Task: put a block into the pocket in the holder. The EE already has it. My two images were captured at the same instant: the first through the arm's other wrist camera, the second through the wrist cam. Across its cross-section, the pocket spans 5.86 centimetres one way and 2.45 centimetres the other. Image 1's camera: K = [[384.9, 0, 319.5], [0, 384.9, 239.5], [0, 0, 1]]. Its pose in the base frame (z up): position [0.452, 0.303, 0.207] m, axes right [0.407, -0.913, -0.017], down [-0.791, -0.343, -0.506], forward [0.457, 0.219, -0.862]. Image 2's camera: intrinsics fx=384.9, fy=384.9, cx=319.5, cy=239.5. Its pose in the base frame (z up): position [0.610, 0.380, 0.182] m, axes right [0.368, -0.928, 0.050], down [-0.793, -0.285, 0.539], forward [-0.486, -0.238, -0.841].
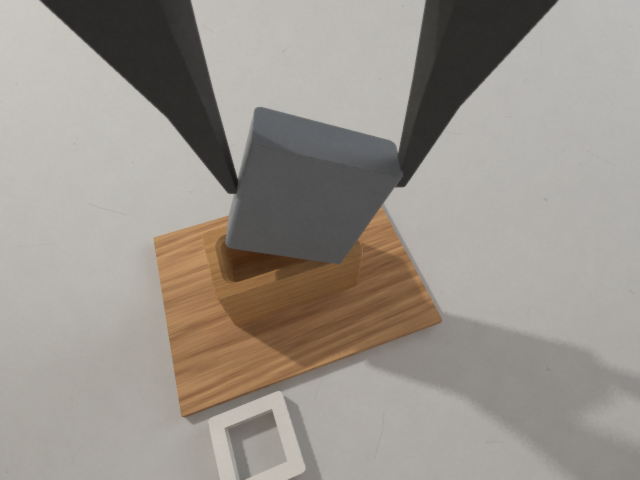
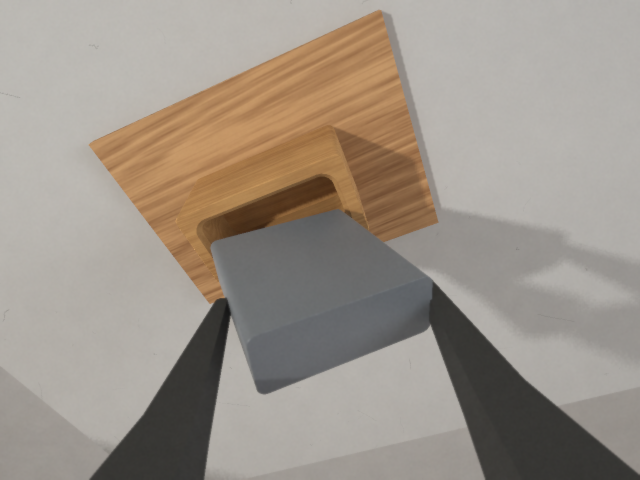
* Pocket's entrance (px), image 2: [274, 225]
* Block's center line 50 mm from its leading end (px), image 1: [322, 160]
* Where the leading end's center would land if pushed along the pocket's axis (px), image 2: [283, 233]
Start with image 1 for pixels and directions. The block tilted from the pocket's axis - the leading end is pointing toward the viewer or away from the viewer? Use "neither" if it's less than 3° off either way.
neither
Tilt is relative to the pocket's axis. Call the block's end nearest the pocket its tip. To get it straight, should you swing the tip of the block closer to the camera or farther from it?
farther
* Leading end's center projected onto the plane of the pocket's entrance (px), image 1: [288, 249]
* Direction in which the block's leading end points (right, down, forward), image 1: [-0.33, 0.57, 0.75]
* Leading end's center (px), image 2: [283, 246]
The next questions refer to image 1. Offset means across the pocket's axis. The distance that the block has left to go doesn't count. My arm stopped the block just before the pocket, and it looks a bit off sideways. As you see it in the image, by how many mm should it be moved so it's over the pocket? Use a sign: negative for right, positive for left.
+3 mm
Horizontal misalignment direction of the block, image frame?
right
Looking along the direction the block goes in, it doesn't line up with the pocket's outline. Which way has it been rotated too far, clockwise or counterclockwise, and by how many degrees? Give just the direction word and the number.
clockwise 18
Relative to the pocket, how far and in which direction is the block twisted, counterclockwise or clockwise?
It's twisted 18° clockwise.
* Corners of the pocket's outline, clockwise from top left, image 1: [217, 240], [329, 206], [346, 245], [228, 283]
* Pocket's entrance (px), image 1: [281, 242]
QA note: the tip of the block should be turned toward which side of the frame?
Right
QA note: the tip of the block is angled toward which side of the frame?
Left
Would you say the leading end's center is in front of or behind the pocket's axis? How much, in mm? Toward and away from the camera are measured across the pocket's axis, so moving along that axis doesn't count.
In front, 4 mm
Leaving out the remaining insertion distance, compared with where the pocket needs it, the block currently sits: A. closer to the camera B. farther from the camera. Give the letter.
A
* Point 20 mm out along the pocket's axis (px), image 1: [276, 220]
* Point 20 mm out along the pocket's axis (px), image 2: [271, 253]
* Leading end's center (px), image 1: [286, 238]
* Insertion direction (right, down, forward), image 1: [0.02, 0.51, 0.86]
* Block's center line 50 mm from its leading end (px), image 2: [335, 316]
